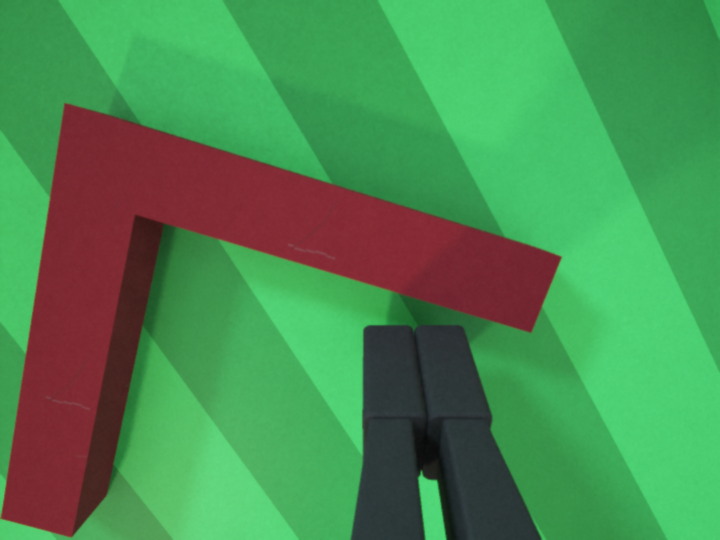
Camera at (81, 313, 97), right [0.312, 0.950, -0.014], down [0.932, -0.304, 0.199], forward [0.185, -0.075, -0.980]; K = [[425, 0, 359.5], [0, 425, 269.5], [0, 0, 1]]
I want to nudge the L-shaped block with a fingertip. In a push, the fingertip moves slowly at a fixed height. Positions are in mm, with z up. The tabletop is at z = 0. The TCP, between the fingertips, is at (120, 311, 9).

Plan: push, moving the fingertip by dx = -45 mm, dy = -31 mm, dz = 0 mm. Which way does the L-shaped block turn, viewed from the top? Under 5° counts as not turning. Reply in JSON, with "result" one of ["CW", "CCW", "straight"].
{"result": "CCW"}
